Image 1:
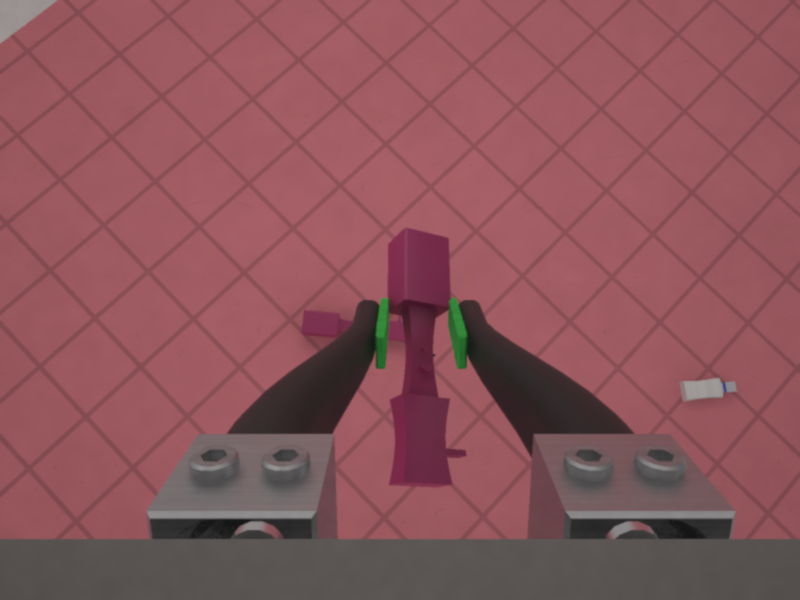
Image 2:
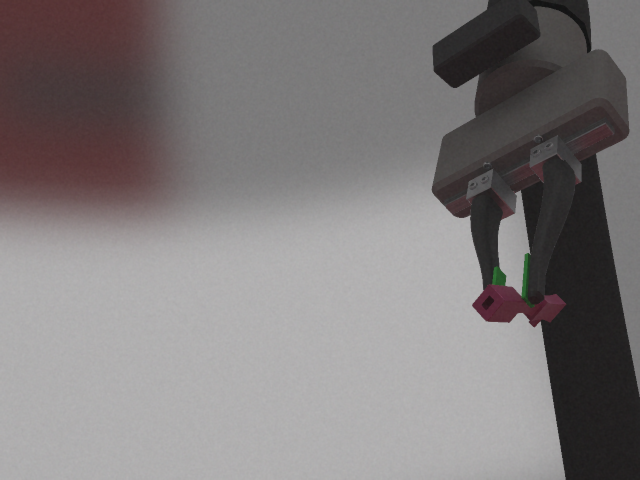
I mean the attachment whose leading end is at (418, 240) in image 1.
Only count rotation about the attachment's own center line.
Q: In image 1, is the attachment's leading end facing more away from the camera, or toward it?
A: away
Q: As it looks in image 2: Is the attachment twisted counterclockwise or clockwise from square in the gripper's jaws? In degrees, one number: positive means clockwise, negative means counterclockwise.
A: -27
